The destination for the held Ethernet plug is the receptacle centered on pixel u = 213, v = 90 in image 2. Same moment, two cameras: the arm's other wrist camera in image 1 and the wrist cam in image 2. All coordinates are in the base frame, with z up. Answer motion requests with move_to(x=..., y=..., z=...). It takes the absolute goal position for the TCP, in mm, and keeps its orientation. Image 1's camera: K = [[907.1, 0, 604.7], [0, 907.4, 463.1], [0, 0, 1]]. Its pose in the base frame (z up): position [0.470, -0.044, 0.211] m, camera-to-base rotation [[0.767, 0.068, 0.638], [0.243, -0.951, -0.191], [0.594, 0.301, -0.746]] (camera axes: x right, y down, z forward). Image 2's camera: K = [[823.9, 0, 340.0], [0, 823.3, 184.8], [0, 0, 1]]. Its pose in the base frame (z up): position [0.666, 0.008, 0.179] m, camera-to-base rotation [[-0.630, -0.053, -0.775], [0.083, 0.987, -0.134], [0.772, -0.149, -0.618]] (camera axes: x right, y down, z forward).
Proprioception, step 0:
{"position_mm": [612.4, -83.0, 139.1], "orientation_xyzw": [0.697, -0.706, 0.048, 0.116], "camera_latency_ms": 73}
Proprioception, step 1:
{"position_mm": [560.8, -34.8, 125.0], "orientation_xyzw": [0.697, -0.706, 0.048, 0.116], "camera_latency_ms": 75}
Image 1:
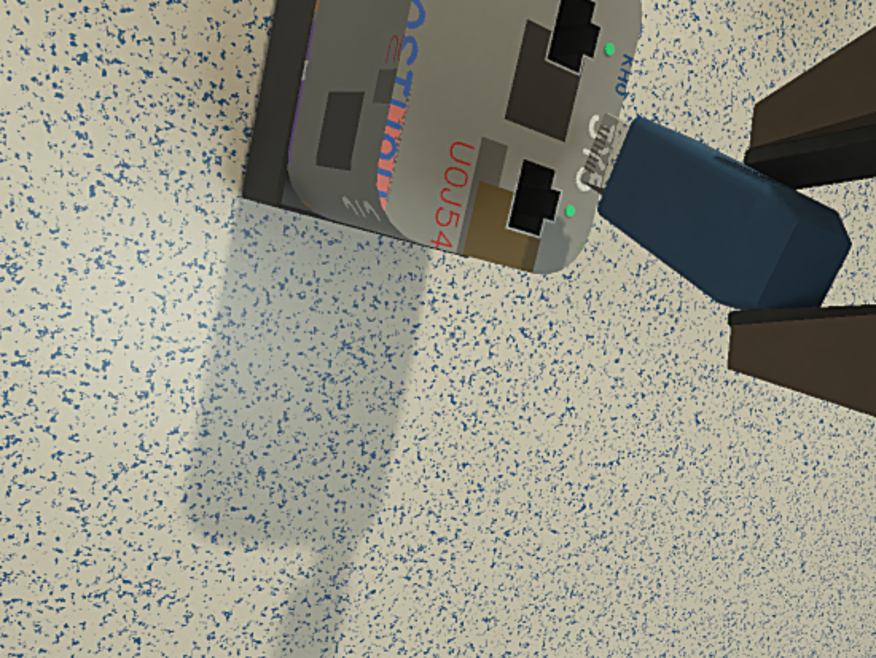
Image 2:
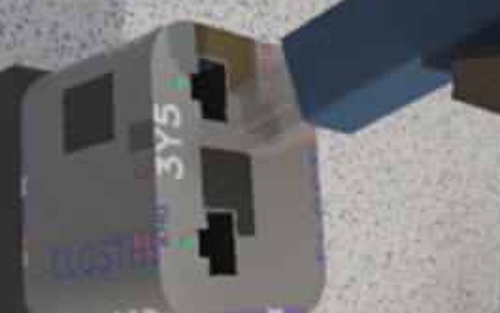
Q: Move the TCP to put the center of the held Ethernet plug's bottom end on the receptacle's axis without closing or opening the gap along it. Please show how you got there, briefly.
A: Now at [560.8, -34.8, 125.0]
Move by [-4.5, -10.0, 0.0]
x: 560.8 - 4.5 = 556.3
y: -34.8 - 10.0 = -44.8
z: 125.0 + 0.0 = 125.0
Answer: move_to(x=556.3, y=-44.8, z=125.0)

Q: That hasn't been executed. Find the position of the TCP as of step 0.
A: [612.4, -83.0, 139.1]

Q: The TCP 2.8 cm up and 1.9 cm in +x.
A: move_to(x=579.8, y=-34.8, z=153.0)
